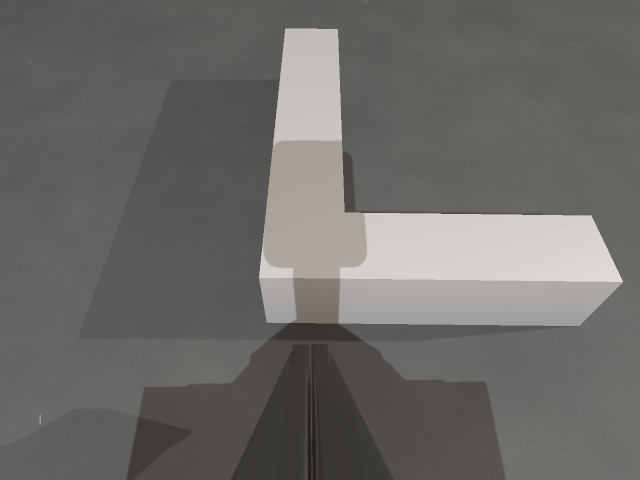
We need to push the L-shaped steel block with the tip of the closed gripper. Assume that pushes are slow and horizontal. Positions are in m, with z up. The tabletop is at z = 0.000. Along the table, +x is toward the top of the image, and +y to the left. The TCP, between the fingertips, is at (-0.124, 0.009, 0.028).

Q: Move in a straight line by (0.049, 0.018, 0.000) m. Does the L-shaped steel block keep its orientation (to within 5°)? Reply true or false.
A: false

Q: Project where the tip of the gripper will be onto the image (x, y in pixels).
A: (264, 243)
